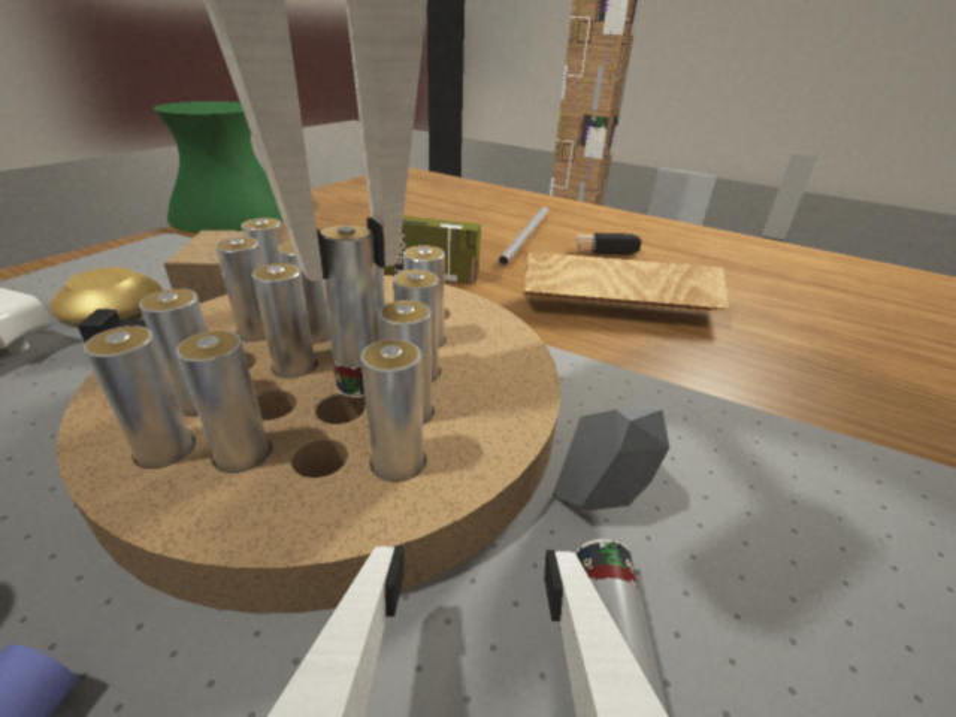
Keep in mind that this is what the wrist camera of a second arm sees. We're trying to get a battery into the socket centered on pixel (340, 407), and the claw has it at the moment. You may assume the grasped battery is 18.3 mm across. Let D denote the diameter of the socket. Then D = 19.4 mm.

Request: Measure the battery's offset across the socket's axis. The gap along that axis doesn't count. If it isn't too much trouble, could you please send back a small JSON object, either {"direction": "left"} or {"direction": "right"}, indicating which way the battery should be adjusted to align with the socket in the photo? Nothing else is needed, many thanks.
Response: {"direction": "left"}
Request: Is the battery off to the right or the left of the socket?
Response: It's off to the right.
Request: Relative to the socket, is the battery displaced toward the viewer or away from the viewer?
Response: Away from the viewer
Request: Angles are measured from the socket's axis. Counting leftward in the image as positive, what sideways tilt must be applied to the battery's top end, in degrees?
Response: 2°
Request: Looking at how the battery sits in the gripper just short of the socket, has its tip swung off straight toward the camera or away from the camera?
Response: Its tip has swung 2° toward the camera.
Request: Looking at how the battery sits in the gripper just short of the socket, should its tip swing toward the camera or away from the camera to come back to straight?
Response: Its tip should swing 2° away from the camera.
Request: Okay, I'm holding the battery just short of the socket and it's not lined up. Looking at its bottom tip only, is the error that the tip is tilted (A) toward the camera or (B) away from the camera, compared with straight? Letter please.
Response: A
